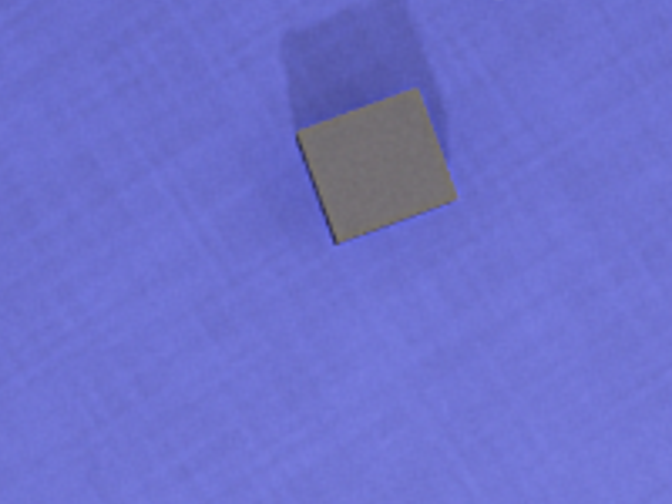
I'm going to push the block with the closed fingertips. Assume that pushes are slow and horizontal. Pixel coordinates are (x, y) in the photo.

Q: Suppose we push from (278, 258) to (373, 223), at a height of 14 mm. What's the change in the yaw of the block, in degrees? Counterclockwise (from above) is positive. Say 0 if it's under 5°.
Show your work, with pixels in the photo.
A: In the photo, it goes mostly right.
The center of mass is at (375, 167).
The push's line passes below the center of mass.
Pushing right, below the center of mass, turns it counterclockwise.
Answer: 39
